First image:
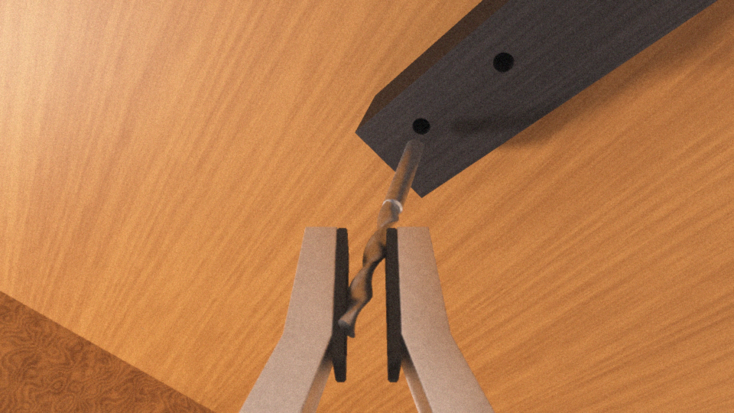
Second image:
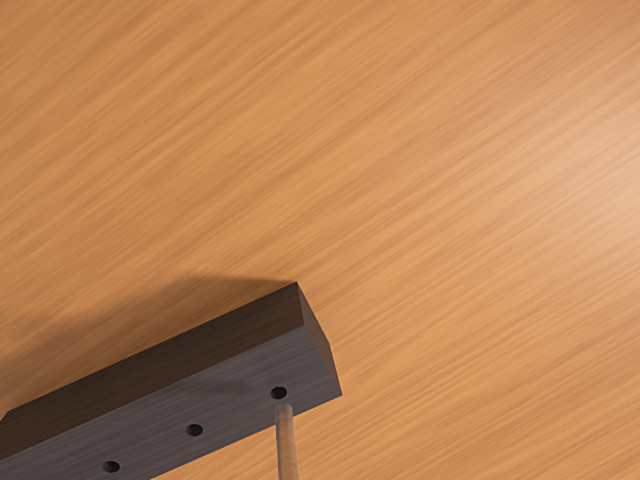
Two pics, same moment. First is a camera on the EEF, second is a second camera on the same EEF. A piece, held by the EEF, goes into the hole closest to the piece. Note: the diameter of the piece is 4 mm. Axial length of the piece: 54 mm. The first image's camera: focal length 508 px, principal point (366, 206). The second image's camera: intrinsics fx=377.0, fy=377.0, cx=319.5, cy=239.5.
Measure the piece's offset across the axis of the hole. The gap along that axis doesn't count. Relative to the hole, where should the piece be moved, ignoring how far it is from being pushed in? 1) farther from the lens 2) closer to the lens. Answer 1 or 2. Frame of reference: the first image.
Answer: 2

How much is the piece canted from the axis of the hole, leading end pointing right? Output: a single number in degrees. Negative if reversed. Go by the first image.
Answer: 1
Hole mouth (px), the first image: (421, 126)
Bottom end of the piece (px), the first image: (415, 146)
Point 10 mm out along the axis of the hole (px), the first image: (414, 147)
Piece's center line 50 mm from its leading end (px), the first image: (353, 310)
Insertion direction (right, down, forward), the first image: [0.24, -0.58, 0.78]
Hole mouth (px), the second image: (278, 393)
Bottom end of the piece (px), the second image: (283, 408)
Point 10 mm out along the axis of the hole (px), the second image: (280, 426)
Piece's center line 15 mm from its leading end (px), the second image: (288, 468)
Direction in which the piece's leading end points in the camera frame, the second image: [-0.15, -0.37, 0.91]
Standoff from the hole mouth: 6.5 mm
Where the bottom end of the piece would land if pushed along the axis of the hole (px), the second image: (281, 388)
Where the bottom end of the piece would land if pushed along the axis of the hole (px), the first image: (419, 132)

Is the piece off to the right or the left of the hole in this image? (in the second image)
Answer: The right

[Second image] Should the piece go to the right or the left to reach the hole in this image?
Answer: The left
